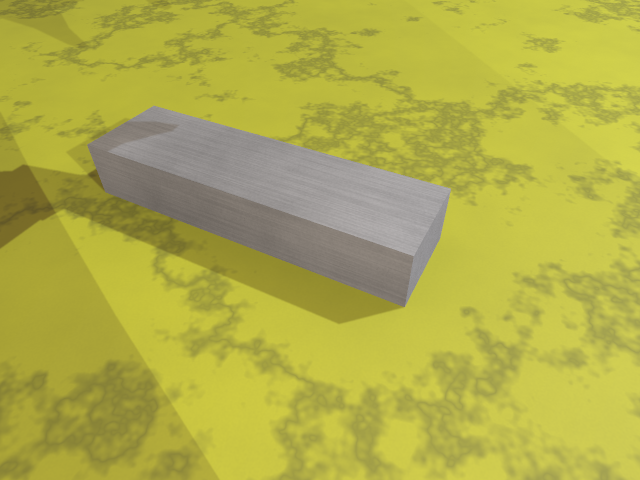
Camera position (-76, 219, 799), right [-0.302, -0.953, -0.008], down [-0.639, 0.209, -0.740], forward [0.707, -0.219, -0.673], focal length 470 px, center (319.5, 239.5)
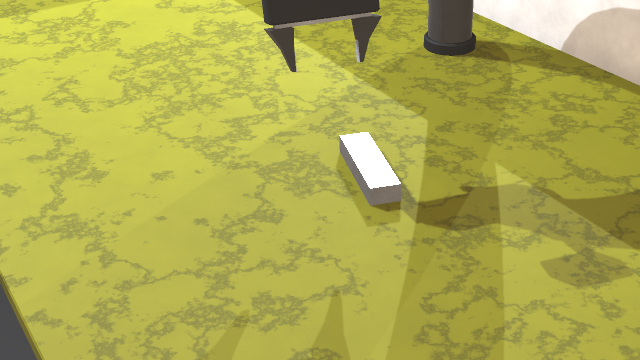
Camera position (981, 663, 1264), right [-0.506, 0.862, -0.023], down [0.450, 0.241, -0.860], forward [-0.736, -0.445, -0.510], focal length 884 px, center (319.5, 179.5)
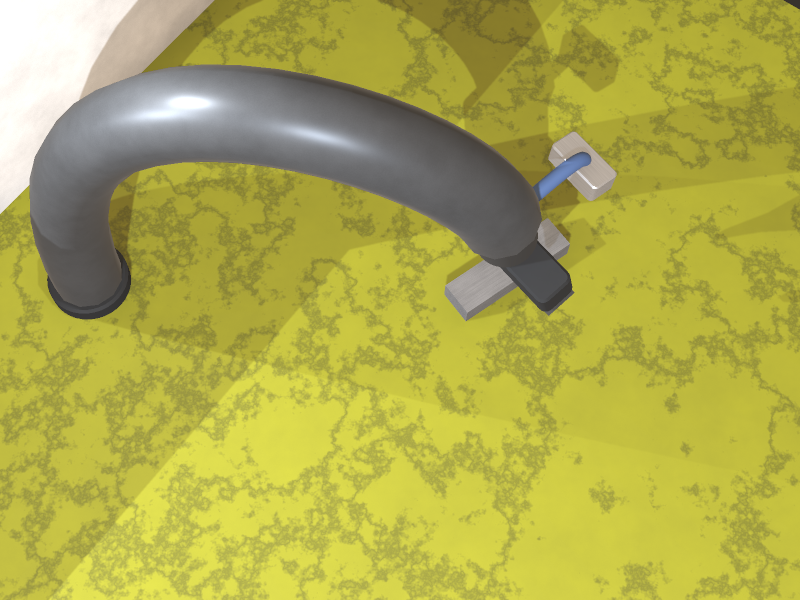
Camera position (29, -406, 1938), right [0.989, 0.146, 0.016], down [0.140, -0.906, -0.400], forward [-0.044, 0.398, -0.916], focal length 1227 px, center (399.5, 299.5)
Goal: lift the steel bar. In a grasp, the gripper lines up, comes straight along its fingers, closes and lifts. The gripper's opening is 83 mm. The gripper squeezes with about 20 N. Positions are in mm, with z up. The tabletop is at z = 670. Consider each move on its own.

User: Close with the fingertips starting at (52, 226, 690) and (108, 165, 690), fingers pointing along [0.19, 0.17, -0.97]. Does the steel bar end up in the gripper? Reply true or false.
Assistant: true

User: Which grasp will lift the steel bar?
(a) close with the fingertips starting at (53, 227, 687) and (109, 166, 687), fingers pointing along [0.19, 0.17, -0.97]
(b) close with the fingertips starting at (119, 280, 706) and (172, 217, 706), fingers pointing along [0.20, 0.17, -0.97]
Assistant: (a)

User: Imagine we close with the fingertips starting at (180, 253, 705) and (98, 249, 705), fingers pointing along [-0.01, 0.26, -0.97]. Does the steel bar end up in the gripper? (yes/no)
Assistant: no

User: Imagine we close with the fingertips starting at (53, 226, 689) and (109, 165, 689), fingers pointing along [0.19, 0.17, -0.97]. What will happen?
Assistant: It's held firmly, and lifts cleanly.
